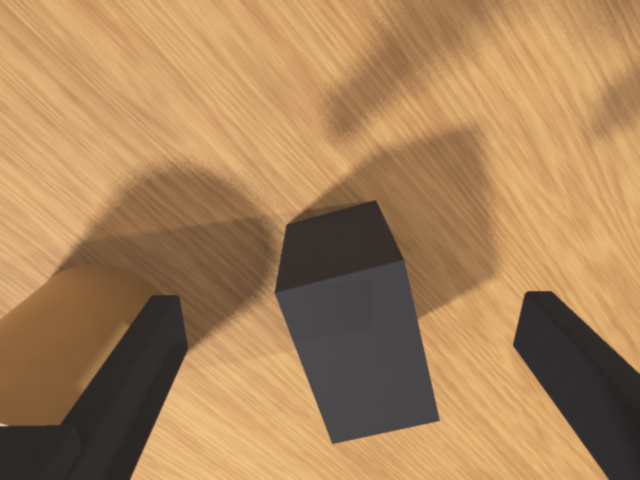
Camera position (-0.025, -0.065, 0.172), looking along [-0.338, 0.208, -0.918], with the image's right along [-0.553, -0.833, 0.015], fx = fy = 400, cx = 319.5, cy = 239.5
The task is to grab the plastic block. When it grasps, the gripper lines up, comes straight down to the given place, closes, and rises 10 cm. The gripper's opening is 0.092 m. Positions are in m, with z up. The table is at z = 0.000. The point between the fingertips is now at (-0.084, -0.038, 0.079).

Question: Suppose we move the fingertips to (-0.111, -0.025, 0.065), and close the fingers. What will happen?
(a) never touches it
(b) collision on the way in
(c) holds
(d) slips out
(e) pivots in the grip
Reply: a

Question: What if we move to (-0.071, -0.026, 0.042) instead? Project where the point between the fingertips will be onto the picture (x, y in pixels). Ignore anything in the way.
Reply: (295, 250)

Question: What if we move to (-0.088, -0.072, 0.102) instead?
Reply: (505, 321)

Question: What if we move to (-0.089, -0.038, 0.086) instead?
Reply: (363, 347)

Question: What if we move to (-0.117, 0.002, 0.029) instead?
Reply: (303, 349)

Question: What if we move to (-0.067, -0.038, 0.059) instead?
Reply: (317, 244)

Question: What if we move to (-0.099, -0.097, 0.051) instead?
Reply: (522, 216)

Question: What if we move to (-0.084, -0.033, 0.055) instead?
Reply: (332, 285)
